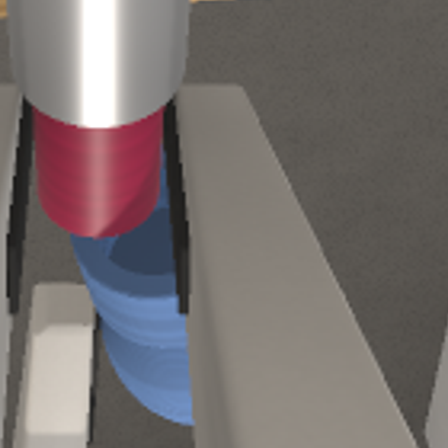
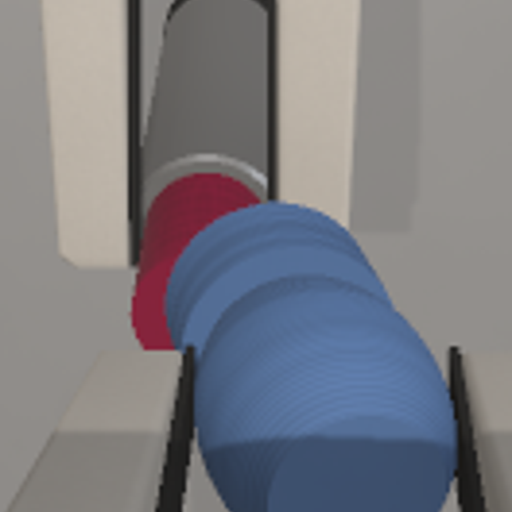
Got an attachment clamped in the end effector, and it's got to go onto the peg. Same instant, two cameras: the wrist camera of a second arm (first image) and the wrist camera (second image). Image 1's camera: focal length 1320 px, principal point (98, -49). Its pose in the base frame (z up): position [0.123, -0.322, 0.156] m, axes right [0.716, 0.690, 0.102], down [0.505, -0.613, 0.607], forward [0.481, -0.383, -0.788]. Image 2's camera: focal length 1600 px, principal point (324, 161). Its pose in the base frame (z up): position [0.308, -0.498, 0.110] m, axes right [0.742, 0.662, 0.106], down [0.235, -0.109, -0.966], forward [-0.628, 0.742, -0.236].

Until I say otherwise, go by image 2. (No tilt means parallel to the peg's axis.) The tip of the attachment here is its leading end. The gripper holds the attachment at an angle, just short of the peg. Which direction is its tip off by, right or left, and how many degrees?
Left, 11 degrees
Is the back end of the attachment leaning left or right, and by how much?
Right, 11°
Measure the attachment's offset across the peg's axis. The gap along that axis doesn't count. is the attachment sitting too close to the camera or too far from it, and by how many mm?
too close to the camera, 3.0 mm
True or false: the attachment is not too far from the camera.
True
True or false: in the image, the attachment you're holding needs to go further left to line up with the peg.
True
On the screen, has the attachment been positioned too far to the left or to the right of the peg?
It has been positioned too far to the right.
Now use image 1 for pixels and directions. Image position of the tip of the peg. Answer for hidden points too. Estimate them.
(98, 185)
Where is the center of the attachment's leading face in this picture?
(158, 216)
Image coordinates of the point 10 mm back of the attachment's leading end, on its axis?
(172, 265)
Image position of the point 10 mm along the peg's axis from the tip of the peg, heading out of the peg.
(98, 236)
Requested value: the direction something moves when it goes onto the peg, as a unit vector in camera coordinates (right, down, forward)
[0.00, -0.71, -0.70]
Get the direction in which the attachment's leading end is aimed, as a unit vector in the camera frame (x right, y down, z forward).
[-0.19, -0.70, -0.69]
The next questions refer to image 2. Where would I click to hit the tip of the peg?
(200, 314)
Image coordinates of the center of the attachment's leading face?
(268, 297)
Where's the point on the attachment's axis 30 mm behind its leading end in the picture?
(342, 462)
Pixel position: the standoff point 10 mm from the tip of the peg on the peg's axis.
(196, 364)
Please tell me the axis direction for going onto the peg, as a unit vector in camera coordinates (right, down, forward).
[-0.04, -0.36, 0.93]
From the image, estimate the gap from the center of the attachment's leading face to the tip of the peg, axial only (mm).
2.0 mm
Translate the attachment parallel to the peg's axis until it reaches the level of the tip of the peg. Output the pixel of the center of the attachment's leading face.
(268, 288)
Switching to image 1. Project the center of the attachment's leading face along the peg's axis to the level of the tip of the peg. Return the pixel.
(159, 206)
